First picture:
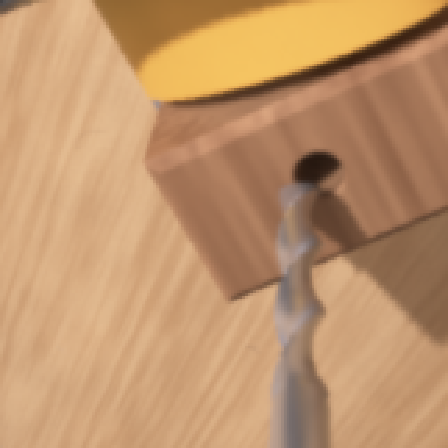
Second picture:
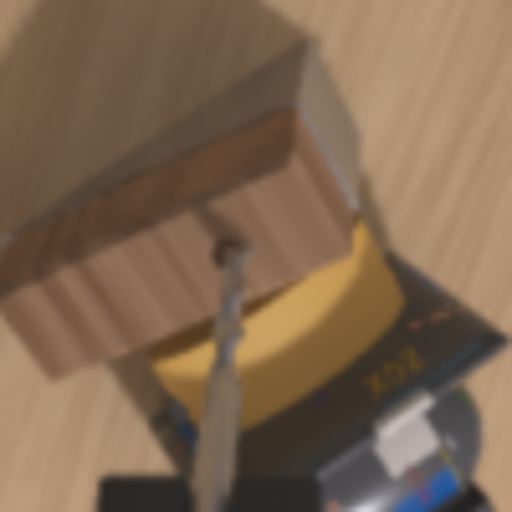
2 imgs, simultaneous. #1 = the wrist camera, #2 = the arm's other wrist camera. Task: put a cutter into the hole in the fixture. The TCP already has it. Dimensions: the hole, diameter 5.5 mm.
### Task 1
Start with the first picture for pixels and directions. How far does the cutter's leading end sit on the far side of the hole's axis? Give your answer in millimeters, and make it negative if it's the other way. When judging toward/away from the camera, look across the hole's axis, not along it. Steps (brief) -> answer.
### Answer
The first picture: leading end at [300, 191], hole at [319, 175]
The second picture: leading end at [239, 250], hole at [227, 256]
Let g be the gap along the axis, d the offset away from the first picture's camera, and s the offset to the right in the first picture
s ≈ -2.1 mm
In the first picture it looks 1.6 mm out along the axis: 0.45 g + 0.89 d + 0.02 s = 1.6
In the second picture it looks -1.2 mm out along the axis: 0.51 g - 0.85 d + 0.15 s = -1.2
Solving: g = 0.7 mm, d = 1.5 mm
Answer: 1.5

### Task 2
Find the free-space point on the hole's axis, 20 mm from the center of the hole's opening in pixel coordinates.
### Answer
[323, 272]

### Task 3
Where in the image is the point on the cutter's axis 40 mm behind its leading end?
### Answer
[300, 436]

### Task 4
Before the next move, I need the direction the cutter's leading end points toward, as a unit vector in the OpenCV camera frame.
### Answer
[0.00, -0.36, 0.93]

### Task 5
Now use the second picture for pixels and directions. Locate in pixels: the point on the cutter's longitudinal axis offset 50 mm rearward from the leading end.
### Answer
[215, 455]

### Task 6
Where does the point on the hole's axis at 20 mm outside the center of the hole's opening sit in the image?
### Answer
[217, 327]

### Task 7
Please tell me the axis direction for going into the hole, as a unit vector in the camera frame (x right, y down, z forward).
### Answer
[0.02, -0.60, 0.80]

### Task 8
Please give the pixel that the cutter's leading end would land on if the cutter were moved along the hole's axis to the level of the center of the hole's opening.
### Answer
[240, 247]

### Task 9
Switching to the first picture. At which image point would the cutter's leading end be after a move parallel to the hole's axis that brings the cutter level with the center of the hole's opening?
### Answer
[300, 188]

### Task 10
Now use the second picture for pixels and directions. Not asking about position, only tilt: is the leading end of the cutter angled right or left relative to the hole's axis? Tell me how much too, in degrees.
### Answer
0°

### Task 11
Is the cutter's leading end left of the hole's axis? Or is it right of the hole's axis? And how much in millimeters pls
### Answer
right, 1.9 mm

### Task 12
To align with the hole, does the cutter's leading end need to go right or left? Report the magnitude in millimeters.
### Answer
left, 1.9 mm
